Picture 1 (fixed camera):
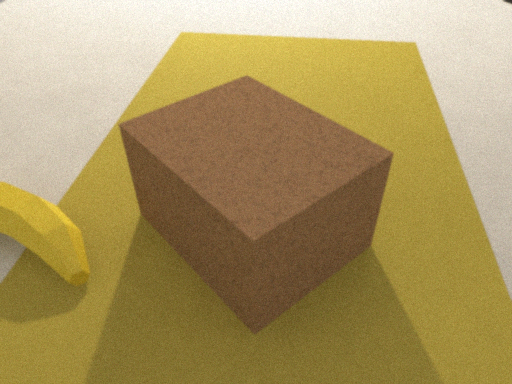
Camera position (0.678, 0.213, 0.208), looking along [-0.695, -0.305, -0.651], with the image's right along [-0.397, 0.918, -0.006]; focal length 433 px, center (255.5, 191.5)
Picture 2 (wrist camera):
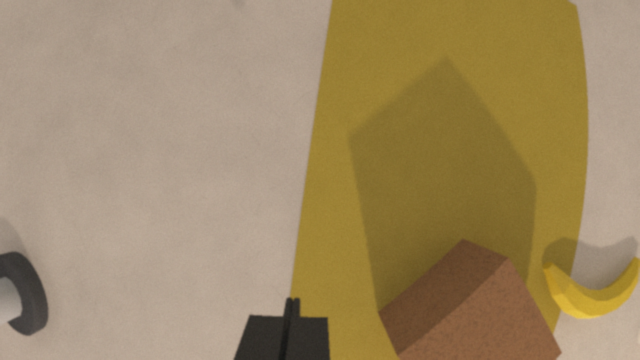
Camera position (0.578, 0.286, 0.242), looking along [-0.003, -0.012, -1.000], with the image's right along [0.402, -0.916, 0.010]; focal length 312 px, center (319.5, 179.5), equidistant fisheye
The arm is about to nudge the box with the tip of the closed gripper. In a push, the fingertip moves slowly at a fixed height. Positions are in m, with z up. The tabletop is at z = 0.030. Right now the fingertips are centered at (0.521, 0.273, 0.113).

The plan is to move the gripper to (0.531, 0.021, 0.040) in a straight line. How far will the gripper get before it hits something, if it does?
About 0.073 m
